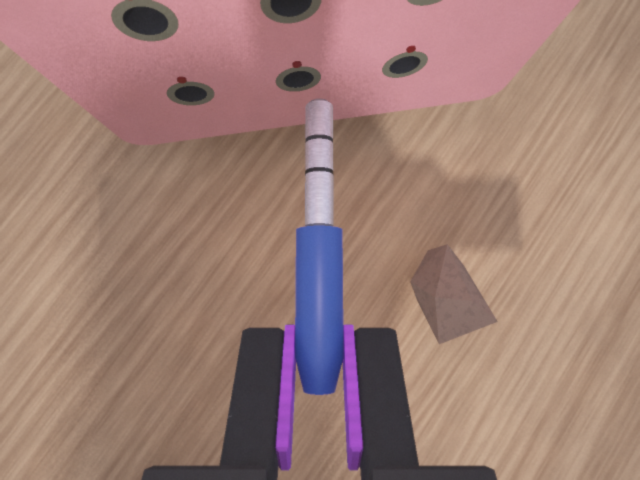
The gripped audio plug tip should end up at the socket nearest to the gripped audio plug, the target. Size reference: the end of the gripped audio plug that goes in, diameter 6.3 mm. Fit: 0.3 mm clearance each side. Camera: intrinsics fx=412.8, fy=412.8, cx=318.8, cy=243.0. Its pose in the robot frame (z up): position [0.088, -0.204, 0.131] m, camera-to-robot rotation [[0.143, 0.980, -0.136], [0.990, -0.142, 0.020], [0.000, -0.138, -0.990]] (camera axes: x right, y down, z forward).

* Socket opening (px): (298, 79)
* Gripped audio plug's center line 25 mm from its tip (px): (319, 207)
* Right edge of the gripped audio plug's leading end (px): (328, 102)
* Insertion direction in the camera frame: [-0.14, -0.98, 0.14]
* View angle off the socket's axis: 60 degrees
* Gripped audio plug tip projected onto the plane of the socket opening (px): (316, 85)

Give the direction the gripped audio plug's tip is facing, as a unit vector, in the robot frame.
[-0.99, 0.14, -0.01]

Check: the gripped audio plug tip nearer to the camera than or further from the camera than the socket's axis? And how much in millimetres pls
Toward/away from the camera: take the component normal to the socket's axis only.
3.8 mm further

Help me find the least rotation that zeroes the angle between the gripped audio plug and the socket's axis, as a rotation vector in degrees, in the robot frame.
[0, 0, 8]

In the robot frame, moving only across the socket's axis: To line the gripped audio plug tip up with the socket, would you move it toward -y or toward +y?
-y

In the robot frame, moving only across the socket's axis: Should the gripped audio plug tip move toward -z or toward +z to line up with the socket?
+z

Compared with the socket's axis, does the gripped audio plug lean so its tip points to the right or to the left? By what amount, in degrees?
8 degrees right

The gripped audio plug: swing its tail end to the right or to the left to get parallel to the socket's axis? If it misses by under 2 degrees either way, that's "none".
Right
